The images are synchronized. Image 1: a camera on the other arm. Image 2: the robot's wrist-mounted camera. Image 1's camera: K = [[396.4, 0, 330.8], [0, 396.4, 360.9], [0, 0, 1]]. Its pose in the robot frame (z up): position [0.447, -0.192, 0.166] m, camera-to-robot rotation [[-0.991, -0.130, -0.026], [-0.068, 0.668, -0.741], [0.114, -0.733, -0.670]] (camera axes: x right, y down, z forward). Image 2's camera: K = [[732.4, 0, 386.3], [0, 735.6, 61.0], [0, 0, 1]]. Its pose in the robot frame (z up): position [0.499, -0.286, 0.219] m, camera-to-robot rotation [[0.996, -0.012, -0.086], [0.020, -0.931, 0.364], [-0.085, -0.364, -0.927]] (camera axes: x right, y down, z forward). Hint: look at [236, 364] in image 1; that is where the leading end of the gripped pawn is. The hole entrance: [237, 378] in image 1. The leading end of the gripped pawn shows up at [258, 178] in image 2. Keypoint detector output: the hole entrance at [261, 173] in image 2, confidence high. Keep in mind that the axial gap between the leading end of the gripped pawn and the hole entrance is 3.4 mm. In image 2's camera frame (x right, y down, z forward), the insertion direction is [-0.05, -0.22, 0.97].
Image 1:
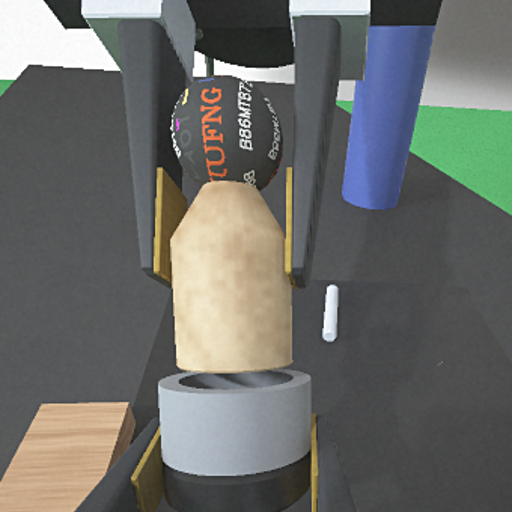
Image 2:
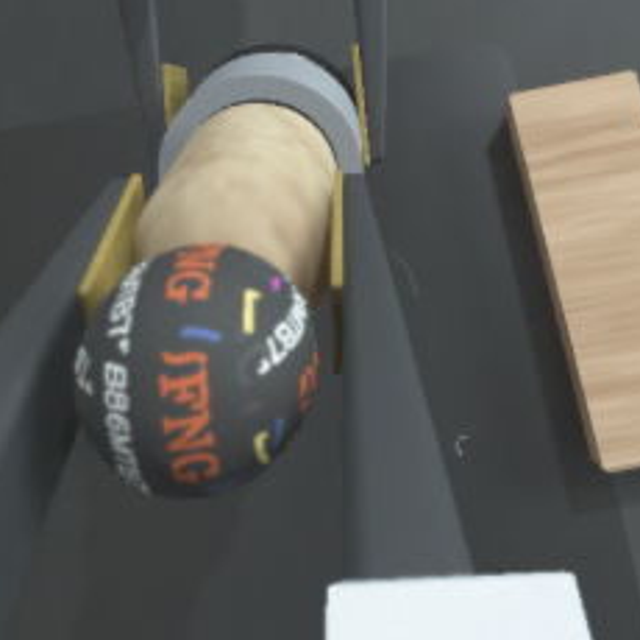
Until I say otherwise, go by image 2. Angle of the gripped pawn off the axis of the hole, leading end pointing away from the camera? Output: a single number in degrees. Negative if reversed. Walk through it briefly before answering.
If it were straight, the gripped pawn would be seen about 23° from end-on
It's seen about 23° from end-on
Its tail end leans 23 - 23 = 0°
Answer: 0

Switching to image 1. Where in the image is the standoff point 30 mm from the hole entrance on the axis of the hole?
[234, 249]

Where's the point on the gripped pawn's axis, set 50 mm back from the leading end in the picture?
[229, 138]

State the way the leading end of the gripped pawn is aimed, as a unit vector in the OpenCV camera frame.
[0.00, 0.99, 0.14]

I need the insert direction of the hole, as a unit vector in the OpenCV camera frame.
[0.00, 0.99, 0.13]

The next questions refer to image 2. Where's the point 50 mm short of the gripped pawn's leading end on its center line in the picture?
[200, 366]

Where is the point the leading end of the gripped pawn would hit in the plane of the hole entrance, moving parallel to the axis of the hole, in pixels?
[261, 171]

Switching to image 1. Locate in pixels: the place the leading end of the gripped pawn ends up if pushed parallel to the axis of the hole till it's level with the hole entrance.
[237, 378]

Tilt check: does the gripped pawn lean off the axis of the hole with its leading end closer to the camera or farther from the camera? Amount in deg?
0°
